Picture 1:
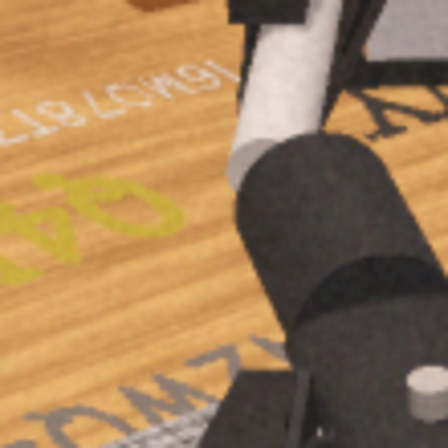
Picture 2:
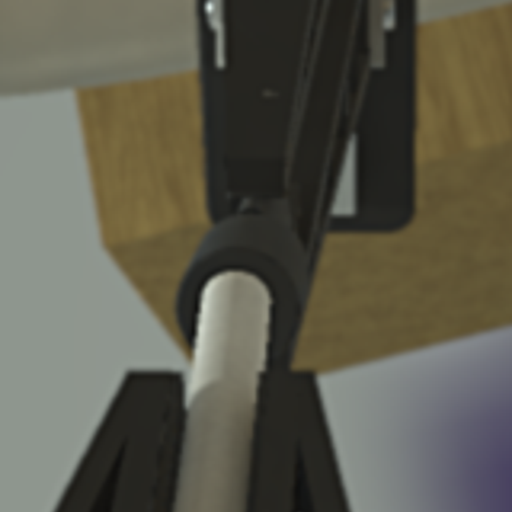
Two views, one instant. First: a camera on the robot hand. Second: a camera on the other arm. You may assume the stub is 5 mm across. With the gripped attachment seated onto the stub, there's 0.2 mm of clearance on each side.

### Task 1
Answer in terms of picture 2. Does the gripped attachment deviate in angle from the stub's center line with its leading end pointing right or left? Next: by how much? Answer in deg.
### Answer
3 degrees left
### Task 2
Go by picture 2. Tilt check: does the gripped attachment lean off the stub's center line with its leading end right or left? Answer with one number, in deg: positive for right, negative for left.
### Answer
-3
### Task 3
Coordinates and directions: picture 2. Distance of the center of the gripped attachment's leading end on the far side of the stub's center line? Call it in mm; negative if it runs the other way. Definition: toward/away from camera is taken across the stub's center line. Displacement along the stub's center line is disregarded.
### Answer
3.2
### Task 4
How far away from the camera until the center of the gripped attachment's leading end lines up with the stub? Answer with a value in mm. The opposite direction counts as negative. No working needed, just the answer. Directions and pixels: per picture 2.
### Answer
-3.2
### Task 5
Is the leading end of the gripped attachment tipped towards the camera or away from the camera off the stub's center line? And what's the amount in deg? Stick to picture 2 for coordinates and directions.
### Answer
19 degrees towards
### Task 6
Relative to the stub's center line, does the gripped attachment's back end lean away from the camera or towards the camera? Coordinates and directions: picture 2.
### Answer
Away
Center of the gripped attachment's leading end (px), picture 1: (312, 201)
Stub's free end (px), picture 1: (267, 174)
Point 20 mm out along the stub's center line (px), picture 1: (229, 349)
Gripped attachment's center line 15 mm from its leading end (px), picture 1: (377, 327)
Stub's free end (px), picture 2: (236, 300)
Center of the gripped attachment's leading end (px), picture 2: (237, 309)
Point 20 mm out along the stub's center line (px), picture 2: (250, 176)
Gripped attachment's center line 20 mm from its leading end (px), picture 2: (255, 259)
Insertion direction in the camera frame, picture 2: [0.00, 0.54, -0.84]
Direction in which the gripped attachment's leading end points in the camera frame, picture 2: [-0.01, 0.23, -0.97]
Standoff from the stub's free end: 4.0 mm
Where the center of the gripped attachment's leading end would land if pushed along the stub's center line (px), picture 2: (234, 336)
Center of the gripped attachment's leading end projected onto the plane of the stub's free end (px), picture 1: (318, 169)
